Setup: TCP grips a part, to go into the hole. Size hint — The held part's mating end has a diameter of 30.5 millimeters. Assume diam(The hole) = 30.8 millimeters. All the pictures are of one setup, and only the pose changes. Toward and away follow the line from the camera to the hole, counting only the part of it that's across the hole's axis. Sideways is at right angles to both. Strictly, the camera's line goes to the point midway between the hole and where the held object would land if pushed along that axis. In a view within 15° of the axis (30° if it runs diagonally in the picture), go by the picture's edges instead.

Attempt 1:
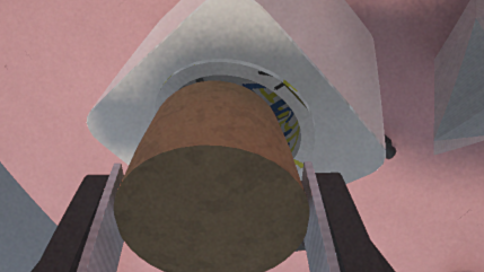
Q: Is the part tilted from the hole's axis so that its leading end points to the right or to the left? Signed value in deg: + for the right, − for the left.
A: -10
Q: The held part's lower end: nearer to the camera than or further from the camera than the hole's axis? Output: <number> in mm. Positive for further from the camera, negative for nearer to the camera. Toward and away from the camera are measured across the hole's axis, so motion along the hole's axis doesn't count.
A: -0.6

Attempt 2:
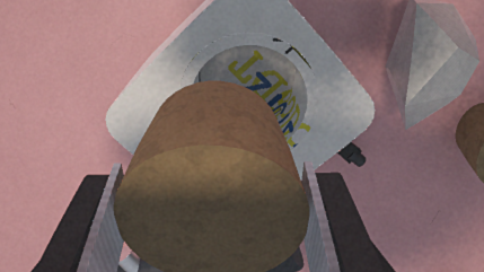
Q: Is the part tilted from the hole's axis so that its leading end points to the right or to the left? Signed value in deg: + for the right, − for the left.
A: -2

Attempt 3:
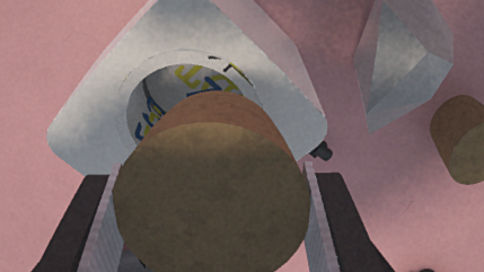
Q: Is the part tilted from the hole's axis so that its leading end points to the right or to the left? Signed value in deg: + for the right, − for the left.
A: 2

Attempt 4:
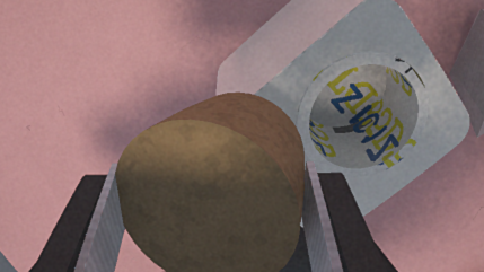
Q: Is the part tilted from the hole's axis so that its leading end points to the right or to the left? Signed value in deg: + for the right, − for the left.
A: 12
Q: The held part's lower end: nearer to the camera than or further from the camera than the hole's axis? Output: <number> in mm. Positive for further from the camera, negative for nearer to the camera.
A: -12.6
